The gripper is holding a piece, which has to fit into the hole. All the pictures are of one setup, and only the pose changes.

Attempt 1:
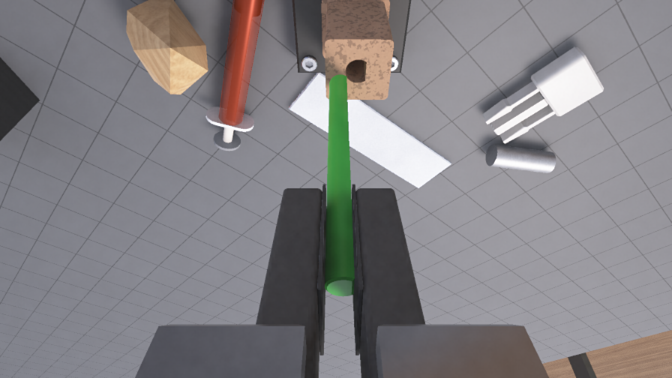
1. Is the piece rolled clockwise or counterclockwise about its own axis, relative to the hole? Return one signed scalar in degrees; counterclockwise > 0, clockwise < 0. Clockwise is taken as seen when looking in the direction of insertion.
0
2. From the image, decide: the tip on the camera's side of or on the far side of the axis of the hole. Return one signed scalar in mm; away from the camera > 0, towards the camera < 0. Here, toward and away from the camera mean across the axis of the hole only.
3.9
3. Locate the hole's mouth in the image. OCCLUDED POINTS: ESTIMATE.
(358, 71)
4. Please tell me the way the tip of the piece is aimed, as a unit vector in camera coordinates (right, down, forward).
[0.00, -0.73, 0.69]

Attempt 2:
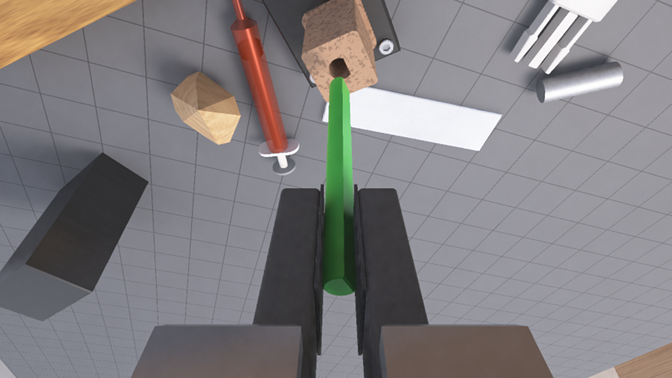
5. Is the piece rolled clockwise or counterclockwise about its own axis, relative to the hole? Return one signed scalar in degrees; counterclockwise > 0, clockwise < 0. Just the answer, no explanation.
0
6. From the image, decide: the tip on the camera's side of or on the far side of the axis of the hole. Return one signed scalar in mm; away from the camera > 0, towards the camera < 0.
0.1
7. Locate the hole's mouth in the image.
(340, 69)
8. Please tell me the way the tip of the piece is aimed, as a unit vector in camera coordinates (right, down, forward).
[0.01, -0.71, 0.70]

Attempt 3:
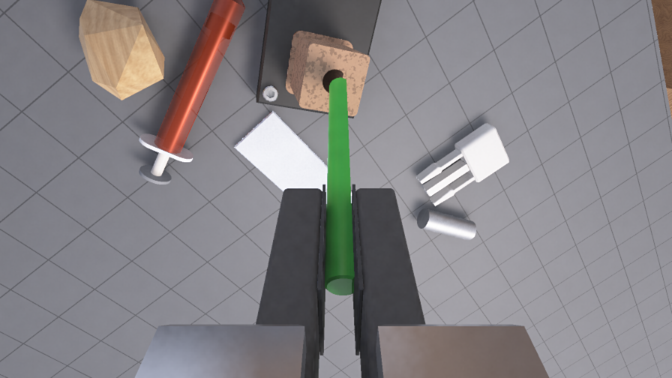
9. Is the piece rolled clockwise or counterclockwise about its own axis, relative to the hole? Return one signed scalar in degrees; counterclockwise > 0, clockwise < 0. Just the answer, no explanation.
15
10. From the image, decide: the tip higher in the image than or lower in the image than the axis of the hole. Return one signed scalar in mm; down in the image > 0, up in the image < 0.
1.1
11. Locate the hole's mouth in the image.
(334, 81)
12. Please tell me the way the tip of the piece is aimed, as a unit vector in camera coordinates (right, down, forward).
[0.00, -0.71, 0.70]

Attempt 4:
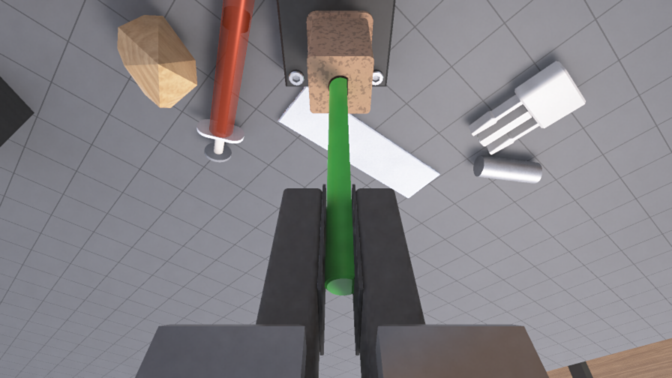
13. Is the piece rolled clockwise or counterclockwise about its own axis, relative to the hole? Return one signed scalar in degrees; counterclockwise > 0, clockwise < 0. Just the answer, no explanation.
0
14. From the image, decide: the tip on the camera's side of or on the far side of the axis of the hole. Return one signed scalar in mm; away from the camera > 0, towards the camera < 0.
0.0
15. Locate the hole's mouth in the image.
(340, 86)
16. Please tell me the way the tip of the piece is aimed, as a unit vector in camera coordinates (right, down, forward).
[0.00, -0.71, 0.70]

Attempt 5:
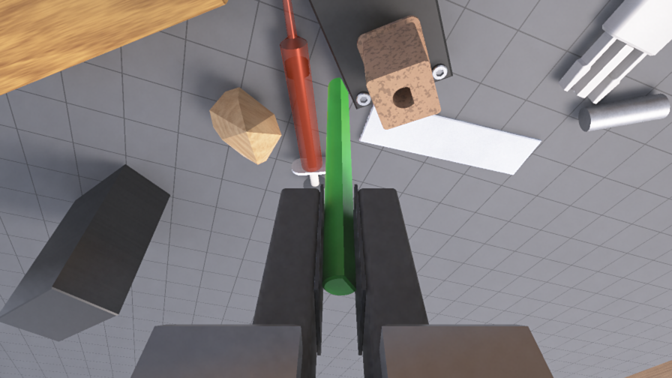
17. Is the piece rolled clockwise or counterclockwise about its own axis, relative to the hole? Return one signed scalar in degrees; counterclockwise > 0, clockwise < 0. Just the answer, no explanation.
3
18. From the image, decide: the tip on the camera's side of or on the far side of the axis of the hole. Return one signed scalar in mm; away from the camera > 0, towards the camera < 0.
-8.8
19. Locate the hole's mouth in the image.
(404, 98)
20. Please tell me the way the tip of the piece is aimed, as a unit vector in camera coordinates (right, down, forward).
[0.00, -0.71, 0.70]

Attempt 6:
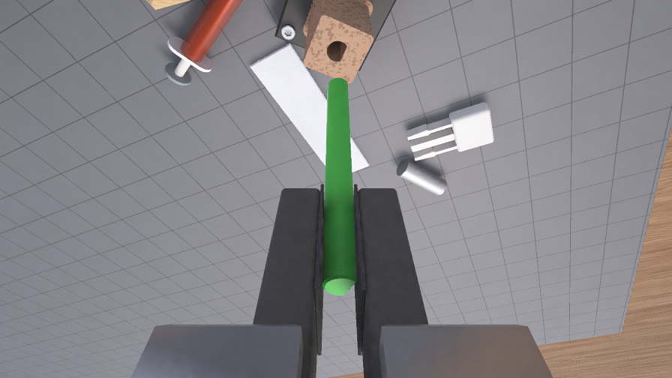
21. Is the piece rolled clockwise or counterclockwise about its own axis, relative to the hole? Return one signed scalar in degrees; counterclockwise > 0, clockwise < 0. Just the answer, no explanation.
0
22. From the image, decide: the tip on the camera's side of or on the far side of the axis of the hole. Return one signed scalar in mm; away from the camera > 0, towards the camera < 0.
0.1
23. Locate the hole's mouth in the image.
(337, 51)
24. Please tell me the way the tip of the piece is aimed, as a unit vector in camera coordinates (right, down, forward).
[0.00, -0.71, 0.70]

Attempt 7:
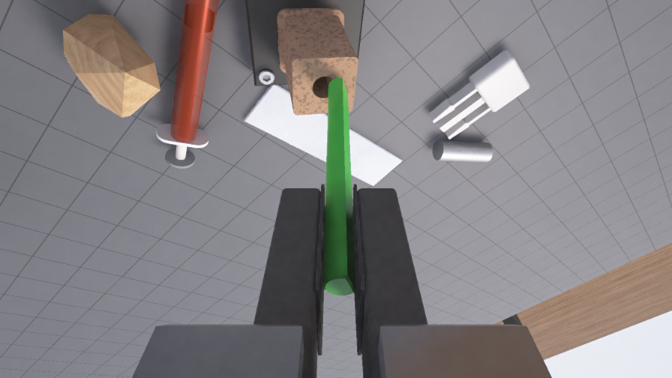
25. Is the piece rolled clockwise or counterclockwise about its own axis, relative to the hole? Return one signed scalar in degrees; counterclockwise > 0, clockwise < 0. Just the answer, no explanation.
21
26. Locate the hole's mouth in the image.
(324, 87)
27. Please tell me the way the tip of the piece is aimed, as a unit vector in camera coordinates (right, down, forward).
[0.00, -0.71, 0.70]

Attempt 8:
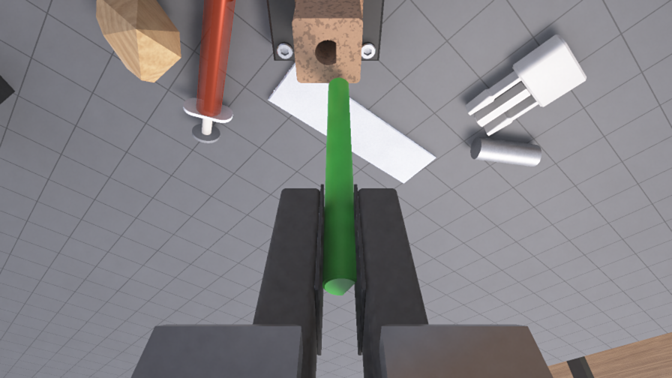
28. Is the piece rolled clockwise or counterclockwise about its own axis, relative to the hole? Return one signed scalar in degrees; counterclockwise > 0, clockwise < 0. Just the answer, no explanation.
-26
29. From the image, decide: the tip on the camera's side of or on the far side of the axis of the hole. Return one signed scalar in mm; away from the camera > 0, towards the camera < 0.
11.5
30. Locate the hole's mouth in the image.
(328, 52)
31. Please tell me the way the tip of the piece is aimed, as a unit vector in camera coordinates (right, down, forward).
[0.00, -0.71, 0.70]
